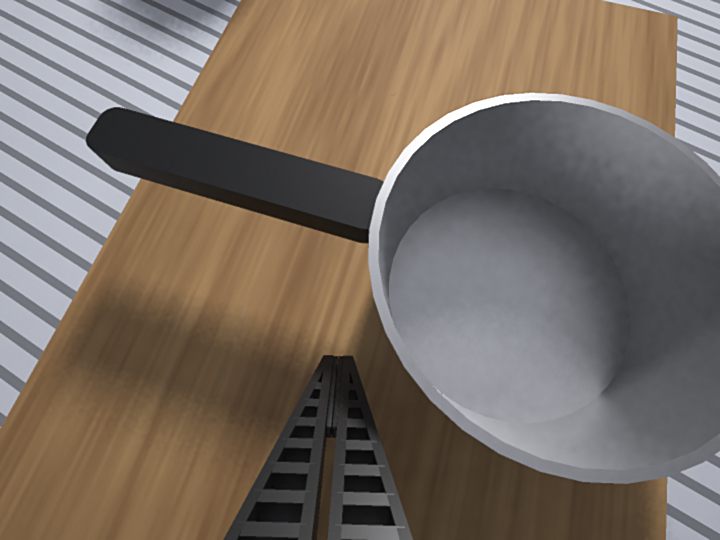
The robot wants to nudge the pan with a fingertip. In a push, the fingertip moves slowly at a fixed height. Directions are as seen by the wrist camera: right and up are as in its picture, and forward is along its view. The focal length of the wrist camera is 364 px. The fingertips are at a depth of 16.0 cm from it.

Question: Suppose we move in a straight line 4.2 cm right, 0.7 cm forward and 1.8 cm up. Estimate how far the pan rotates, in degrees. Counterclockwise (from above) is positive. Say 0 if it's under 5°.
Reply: 0
